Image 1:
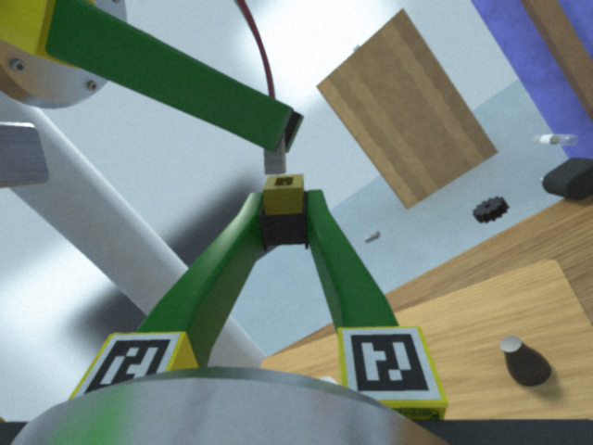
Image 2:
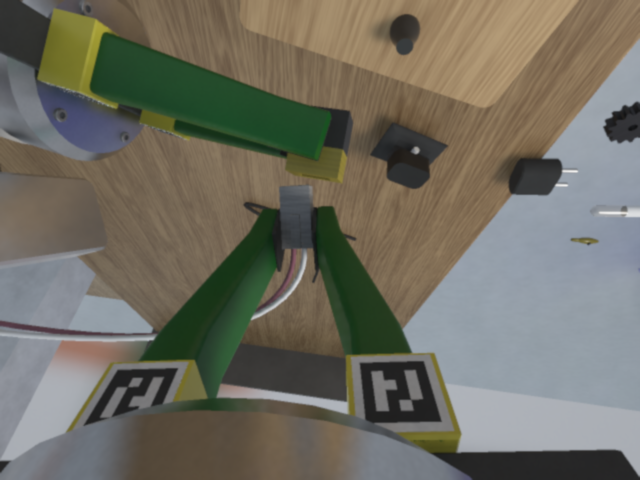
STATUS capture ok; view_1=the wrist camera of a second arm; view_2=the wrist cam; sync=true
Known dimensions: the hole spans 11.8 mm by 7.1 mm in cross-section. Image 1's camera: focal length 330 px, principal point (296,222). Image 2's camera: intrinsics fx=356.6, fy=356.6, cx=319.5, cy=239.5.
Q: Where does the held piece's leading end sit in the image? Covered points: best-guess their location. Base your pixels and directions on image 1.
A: (275,174)
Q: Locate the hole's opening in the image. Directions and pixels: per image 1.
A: (284,181)
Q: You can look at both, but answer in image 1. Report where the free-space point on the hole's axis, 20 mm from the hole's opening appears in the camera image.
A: (279,130)
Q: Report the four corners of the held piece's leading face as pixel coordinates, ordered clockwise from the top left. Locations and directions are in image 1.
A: (264,174), (269,173), (286,173), (282,174)
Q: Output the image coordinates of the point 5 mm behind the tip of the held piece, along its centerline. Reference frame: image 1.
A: (275,160)
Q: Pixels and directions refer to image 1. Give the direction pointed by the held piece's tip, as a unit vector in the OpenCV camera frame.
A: [0.03, 0.98, 0.18]
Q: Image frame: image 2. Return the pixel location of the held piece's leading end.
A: (295,186)
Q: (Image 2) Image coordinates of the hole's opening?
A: (314,177)
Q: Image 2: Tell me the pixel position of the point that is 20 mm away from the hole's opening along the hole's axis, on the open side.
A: (305,228)
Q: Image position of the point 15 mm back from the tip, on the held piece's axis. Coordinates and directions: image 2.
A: (297,225)
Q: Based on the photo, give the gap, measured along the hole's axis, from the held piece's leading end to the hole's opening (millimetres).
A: 5
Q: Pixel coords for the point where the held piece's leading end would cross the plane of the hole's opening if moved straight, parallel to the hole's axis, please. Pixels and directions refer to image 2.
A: (298,173)
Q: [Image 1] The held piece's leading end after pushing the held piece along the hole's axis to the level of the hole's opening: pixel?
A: (277,185)
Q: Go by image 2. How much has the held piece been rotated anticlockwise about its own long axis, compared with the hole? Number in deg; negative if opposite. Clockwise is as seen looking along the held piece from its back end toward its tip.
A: -1
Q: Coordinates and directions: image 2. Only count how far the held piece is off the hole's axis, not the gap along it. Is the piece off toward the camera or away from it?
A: toward
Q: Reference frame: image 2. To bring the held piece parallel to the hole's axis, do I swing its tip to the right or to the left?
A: right
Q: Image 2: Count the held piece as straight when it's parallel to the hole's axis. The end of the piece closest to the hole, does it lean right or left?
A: It leans left.
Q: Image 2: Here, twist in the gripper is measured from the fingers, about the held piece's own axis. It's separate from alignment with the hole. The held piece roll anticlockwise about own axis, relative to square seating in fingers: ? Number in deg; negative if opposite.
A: 7
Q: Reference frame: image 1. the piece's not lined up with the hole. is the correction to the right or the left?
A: to the right
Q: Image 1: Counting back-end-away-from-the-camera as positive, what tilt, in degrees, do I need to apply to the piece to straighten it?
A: -13 degrees
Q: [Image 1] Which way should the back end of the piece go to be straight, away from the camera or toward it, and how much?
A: Toward the camera, 13 degrees.
